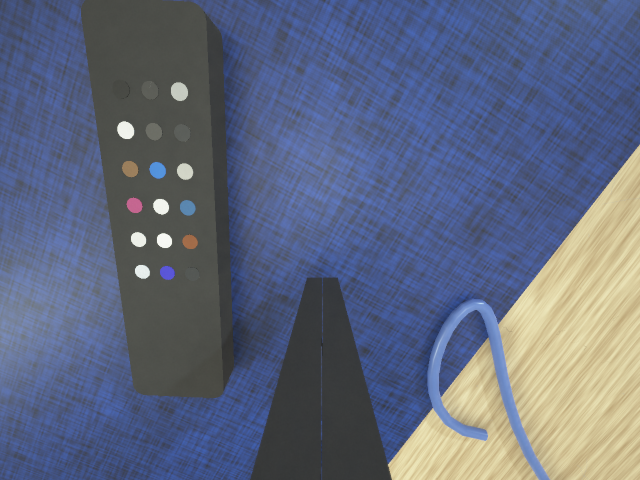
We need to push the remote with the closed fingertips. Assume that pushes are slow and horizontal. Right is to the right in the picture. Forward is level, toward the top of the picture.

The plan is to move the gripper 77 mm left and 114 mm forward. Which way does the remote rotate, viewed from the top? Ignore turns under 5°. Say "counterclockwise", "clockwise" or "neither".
counterclockwise

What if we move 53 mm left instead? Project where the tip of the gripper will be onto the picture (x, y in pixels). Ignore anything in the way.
[217, 281]

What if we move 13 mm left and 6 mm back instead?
[297, 292]

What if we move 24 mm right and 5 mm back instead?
[370, 292]
